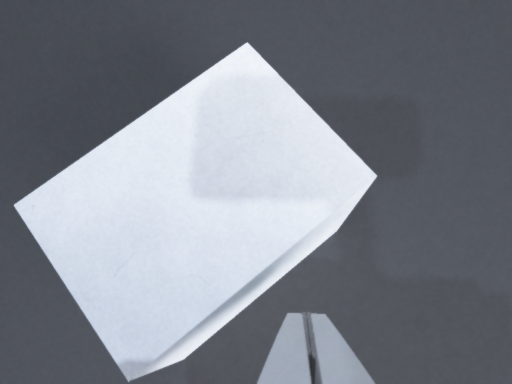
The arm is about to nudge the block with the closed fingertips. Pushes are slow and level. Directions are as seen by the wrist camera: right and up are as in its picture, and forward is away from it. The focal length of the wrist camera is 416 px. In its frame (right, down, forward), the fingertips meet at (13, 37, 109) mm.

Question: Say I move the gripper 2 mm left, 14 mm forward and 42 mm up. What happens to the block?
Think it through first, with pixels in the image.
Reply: The push goes from (304, 332) to (292, 175).
In the image, it goes mostly up.
The center of mass is at (211, 220). Projected to the push's height, it's at (204, 207).
The push's line passes right of the center of mass.
Pushing up, right of the center of mass, turns it counterclockwise.
Answer: It slides, and turns counterclockwise by about 30° (seen from above).

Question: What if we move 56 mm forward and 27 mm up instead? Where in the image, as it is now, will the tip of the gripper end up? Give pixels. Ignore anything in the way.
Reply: (288, 217)

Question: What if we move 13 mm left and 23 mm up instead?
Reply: (256, 242)

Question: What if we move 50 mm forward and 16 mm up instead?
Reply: (289, 246)

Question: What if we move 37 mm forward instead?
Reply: (293, 297)
